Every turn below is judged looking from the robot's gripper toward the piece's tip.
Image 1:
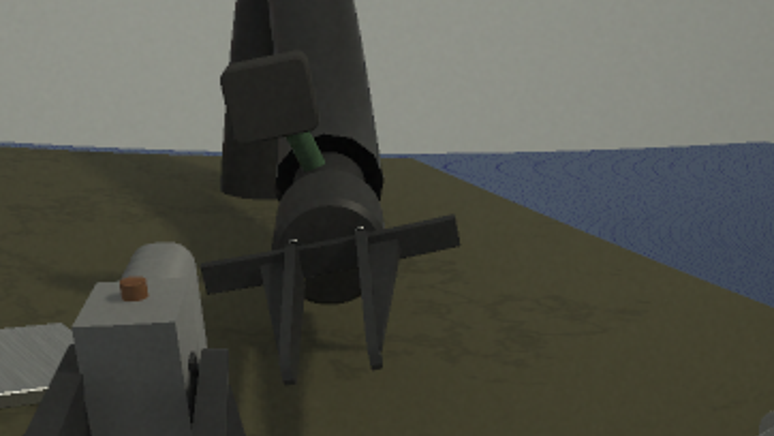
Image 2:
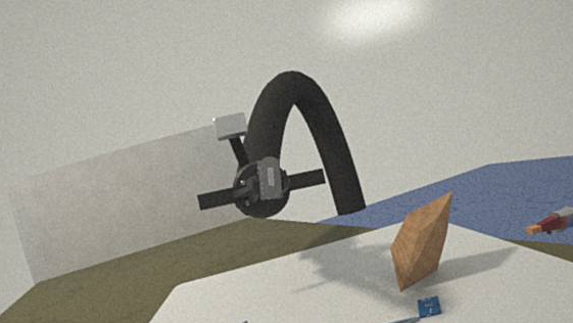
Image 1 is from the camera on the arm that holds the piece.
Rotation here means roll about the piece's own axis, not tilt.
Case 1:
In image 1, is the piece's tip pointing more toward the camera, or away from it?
Away
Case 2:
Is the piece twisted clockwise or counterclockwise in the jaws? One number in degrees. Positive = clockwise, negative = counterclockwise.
-7
